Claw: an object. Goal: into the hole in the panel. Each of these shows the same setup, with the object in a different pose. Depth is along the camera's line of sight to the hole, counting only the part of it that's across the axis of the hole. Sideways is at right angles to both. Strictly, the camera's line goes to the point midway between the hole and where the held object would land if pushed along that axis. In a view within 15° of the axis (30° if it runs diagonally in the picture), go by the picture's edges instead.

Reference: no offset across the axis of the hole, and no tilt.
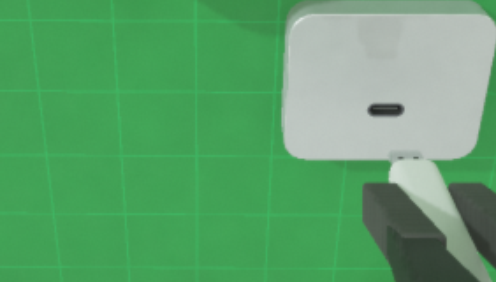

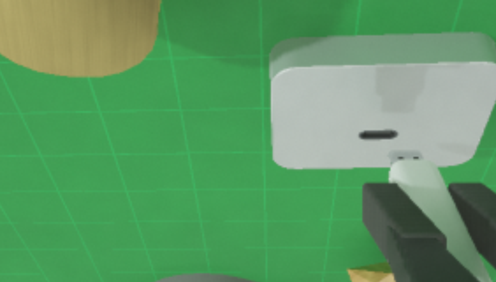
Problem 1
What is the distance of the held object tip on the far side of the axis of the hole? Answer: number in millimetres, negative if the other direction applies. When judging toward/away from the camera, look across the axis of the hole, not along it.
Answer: -2.5

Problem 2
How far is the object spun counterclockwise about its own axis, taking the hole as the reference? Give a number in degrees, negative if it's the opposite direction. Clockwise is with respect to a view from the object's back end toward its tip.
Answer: -4

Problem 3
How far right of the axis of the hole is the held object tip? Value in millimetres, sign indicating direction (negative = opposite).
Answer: 5.5

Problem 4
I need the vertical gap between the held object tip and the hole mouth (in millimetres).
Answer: 7.8

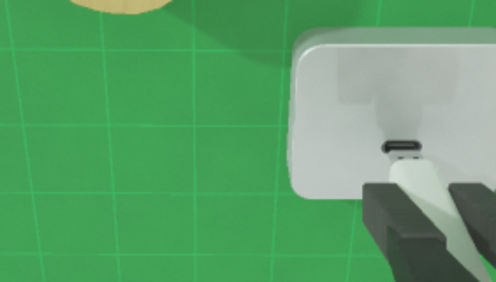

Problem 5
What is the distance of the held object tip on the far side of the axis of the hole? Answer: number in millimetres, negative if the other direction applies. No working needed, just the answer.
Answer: 0.0

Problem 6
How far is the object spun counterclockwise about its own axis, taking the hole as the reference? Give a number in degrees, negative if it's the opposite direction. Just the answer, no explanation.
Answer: 0

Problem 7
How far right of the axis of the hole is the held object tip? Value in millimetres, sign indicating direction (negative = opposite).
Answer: 0.0

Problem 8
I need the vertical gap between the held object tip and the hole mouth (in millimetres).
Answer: 2.6

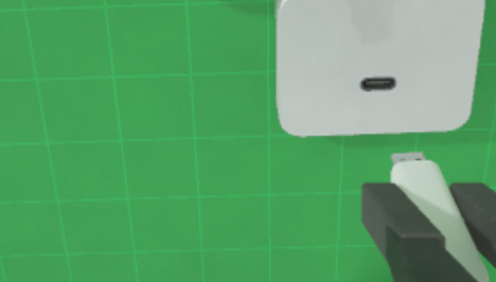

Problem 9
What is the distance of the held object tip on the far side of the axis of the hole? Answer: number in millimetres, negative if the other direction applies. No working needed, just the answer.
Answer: 6.9

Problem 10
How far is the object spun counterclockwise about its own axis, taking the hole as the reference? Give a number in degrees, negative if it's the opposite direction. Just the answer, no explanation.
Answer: 3

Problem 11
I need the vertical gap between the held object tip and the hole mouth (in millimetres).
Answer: 23.4

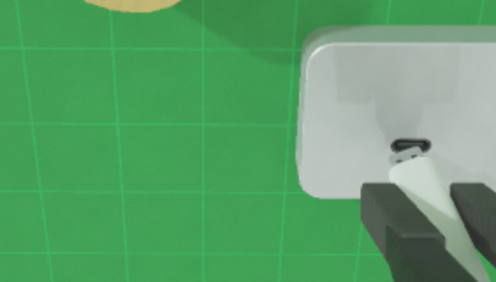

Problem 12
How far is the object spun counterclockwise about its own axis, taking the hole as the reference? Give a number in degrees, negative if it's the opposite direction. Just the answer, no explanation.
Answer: 24

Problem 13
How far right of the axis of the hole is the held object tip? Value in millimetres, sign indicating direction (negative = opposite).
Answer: -2.3

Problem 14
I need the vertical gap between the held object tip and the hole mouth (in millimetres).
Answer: 2.7

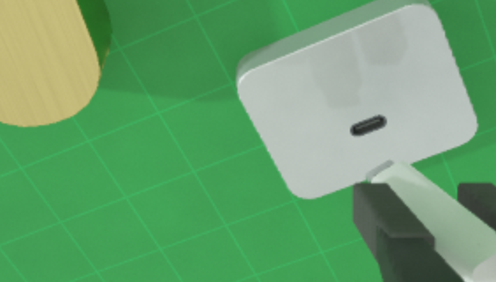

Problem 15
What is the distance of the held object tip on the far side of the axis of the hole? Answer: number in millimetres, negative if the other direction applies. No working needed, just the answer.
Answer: 3.2

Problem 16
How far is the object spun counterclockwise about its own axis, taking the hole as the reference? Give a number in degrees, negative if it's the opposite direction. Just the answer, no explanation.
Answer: -1

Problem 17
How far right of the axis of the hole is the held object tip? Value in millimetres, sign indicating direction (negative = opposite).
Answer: -1.2

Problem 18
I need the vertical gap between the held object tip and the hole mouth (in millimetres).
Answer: 13.8

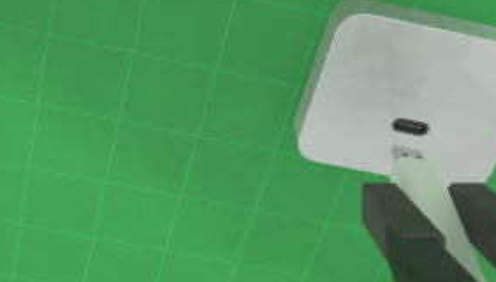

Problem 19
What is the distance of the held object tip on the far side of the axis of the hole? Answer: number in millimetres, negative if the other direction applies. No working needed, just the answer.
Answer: -2.4

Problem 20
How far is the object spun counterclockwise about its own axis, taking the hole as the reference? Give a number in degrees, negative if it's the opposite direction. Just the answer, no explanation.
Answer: -2

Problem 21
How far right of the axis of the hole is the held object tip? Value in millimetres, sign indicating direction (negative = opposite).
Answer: -3.2

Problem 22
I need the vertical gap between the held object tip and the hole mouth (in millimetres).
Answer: 10.7

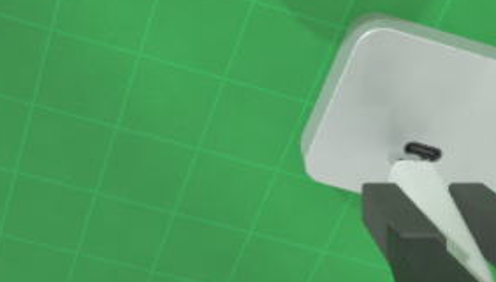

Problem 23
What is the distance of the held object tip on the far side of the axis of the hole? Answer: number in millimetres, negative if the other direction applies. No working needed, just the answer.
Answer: -2.7

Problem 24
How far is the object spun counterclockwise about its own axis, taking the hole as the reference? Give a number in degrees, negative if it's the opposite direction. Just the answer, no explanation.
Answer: 11

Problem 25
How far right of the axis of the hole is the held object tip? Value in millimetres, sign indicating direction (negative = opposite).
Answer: -4.8

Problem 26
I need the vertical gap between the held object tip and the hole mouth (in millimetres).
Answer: 2.6
